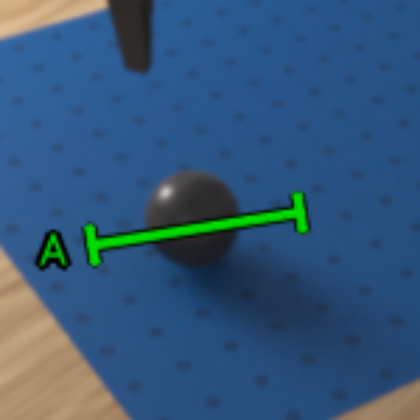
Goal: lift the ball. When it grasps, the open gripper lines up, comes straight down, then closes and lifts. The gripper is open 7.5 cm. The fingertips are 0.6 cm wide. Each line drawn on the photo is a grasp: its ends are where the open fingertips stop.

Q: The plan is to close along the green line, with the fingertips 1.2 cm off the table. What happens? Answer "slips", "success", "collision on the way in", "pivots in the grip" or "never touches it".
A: success
